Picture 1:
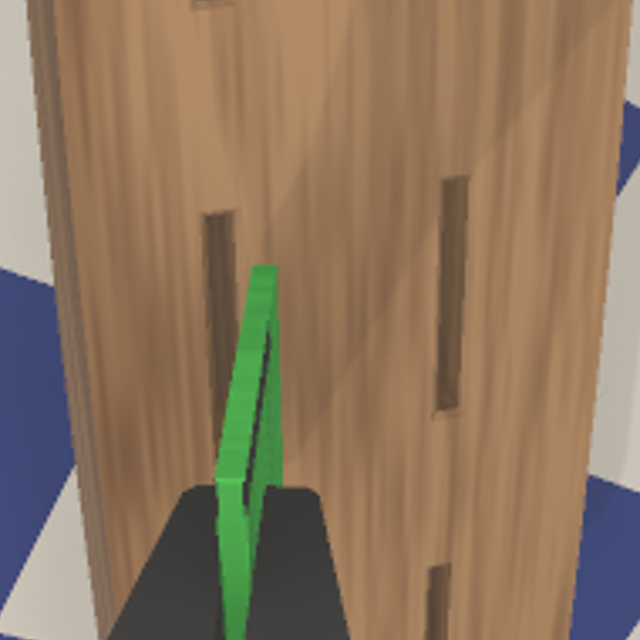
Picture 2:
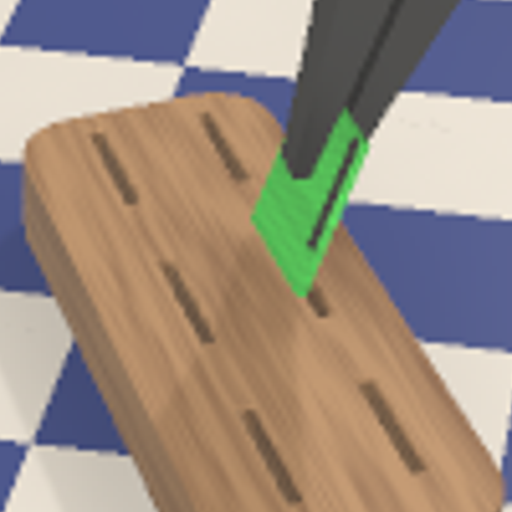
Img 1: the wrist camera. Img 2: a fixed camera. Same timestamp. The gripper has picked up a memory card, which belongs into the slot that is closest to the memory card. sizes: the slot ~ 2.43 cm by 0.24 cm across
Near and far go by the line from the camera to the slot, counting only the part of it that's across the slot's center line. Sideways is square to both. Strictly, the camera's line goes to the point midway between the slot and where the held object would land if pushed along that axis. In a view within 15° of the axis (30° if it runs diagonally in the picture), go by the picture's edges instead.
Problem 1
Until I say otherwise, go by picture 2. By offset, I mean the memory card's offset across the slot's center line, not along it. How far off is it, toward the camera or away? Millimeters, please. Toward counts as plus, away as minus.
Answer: -3 mm
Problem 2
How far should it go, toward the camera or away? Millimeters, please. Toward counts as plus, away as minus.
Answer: +3 mm
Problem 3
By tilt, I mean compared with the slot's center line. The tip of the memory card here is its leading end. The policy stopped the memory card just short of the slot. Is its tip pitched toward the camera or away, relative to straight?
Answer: Its tip is pitched toward the camera.
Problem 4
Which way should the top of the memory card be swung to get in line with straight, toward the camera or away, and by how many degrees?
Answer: Toward the camera, 7°
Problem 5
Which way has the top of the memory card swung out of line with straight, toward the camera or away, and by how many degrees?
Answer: Away from the camera, 7°
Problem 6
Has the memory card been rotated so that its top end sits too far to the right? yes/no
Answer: yes
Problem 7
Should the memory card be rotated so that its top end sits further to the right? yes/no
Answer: no
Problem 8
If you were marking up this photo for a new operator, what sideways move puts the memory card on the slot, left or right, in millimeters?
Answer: Right, 4 mm
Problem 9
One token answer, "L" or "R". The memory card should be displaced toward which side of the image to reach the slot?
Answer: R
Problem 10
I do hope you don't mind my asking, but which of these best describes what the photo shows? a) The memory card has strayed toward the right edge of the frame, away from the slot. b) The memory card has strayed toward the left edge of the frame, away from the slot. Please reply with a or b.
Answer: b
